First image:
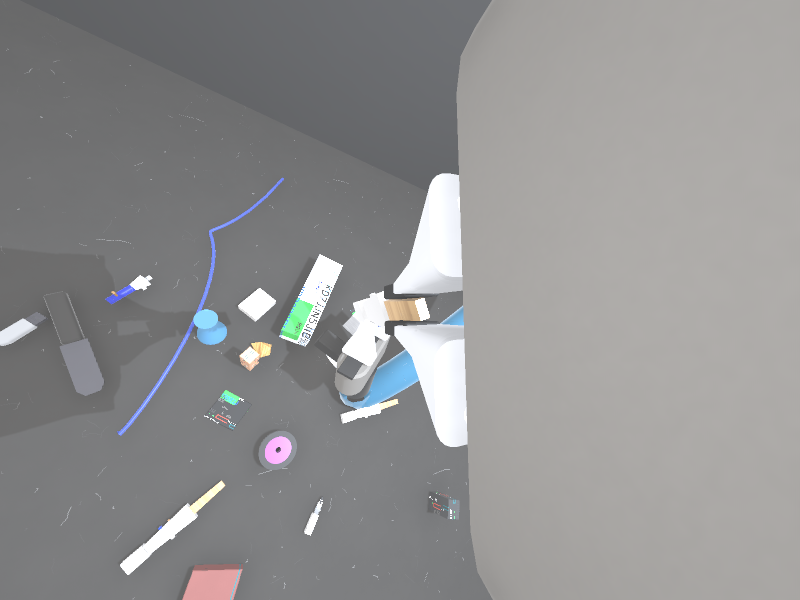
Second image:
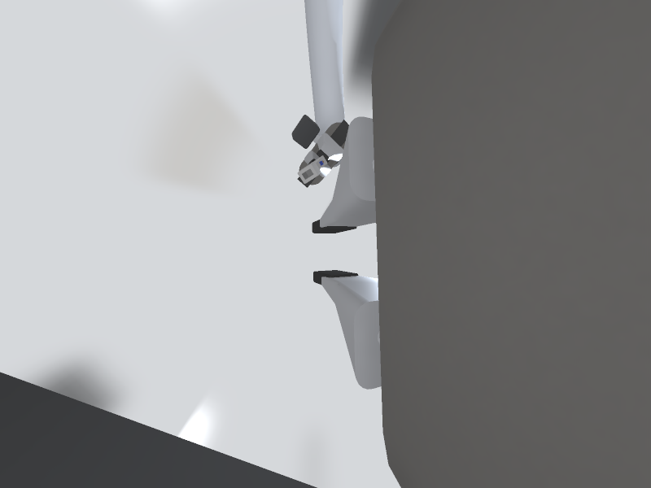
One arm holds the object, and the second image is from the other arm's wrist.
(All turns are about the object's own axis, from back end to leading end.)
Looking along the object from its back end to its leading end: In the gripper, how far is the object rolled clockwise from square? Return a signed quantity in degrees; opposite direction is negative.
-17

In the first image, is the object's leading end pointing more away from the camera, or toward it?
away

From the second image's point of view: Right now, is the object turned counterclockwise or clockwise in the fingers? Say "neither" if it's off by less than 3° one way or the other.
clockwise
